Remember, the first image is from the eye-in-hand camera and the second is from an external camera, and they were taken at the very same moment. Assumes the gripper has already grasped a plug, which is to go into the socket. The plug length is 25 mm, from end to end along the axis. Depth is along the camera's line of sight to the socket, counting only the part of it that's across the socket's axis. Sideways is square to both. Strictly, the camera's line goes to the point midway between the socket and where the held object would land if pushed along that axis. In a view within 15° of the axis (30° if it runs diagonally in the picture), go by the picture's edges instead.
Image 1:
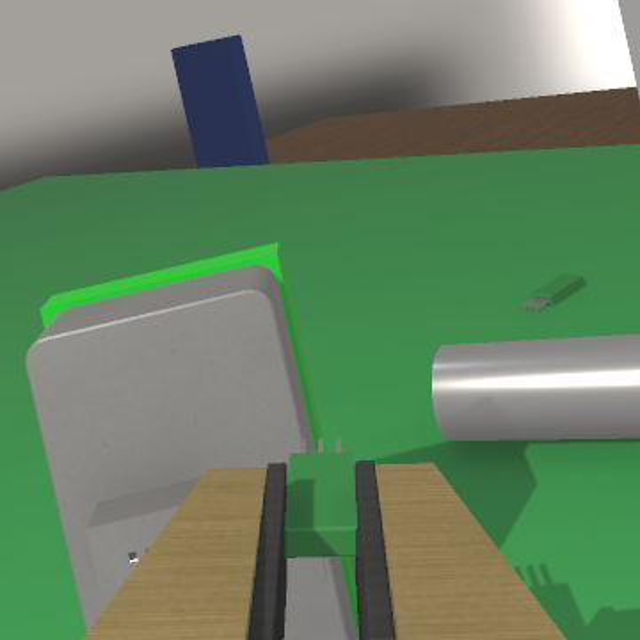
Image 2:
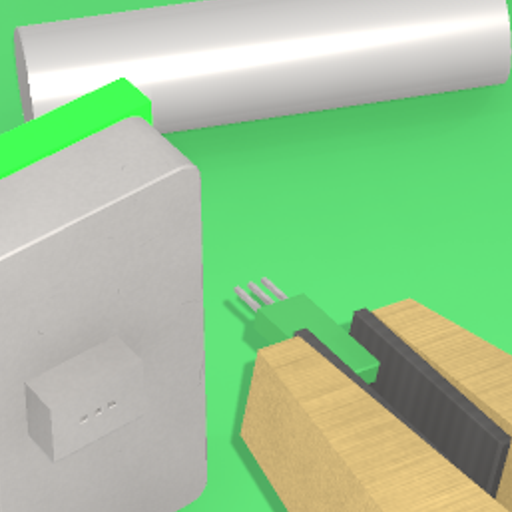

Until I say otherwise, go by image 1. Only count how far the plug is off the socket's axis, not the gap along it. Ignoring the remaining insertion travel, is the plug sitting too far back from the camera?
No.
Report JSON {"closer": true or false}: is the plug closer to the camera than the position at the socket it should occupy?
{"closer": true}
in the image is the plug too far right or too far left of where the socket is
too far right
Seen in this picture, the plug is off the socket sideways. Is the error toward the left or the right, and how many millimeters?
Toward the right, 22 mm
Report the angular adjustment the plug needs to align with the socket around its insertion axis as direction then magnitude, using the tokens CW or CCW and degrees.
CCW 12
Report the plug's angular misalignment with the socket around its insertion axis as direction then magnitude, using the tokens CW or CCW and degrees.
CW 12
